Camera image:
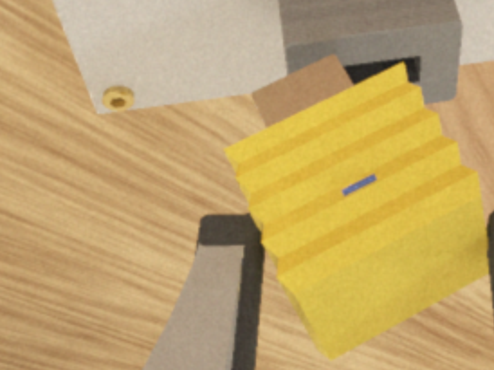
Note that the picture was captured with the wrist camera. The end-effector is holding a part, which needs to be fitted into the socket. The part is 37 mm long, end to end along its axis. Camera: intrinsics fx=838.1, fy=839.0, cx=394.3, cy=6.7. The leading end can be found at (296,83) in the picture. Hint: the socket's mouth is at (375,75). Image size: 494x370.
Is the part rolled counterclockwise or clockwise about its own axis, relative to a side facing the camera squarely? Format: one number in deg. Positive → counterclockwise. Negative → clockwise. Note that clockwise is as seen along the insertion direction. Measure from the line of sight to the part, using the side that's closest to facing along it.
-5
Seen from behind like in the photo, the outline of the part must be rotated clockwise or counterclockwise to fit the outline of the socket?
clockwise
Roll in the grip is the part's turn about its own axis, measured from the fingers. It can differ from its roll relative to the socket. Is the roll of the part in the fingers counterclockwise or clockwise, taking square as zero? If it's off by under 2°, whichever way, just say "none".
Counterclockwise
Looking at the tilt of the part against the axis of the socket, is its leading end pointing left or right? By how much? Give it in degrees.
Left, 16°
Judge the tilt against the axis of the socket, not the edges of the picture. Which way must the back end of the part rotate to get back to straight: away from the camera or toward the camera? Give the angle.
Away from the camera, 2°
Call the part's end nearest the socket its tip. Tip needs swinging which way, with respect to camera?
Toward the camera.
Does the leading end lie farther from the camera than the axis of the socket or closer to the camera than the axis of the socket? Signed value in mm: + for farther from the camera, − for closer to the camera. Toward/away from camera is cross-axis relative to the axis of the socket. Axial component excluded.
-6.7
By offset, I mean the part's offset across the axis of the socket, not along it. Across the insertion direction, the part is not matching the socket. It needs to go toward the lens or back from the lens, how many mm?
Back from the lens, 6.7 mm.
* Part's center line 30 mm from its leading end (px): (377,235)
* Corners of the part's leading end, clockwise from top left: (252,92), (332,54), (339,75), (261,112)
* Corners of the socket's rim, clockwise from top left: (328,67), (421,55), (420,81), (330,94)
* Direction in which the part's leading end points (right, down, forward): [-0.44, -0.61, 0.66]
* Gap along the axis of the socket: 4.3 mm
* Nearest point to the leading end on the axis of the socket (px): (379,95)
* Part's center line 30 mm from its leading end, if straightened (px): (319,258)
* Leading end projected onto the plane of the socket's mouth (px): (293,62)
